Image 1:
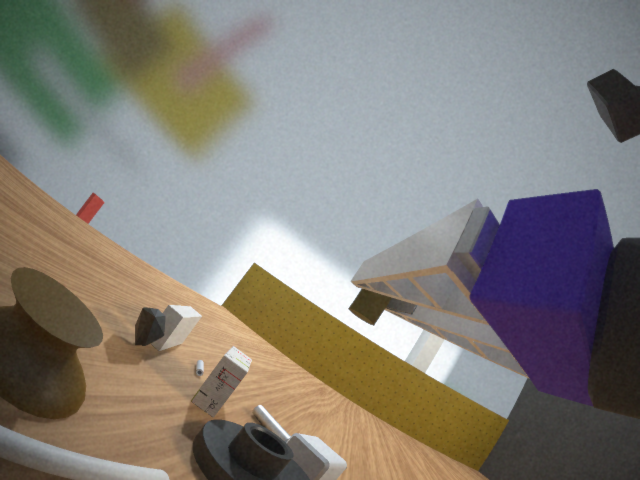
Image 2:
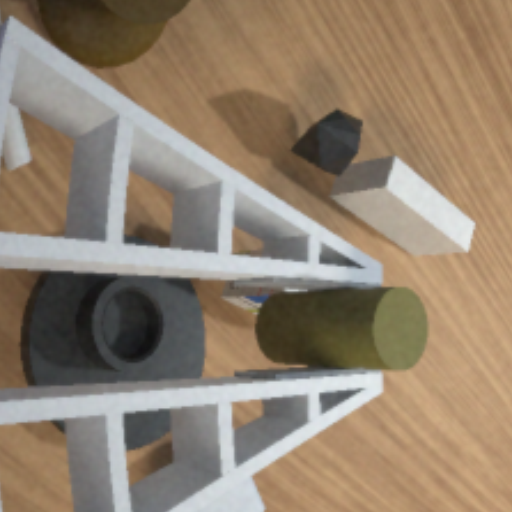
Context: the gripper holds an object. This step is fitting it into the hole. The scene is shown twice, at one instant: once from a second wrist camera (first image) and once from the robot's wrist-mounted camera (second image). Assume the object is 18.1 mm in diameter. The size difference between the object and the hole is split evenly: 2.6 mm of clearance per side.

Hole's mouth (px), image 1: (269, 440)
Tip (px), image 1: (361, 317)
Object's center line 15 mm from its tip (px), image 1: (375, 295)
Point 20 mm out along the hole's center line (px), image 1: (289, 414)
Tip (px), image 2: (282, 328)
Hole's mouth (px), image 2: (133, 324)
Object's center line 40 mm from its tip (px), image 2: (395, 328)
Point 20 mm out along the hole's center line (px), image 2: (158, 324)
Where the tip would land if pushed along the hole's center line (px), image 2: (133, 327)
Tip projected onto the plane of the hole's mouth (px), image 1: (270, 440)
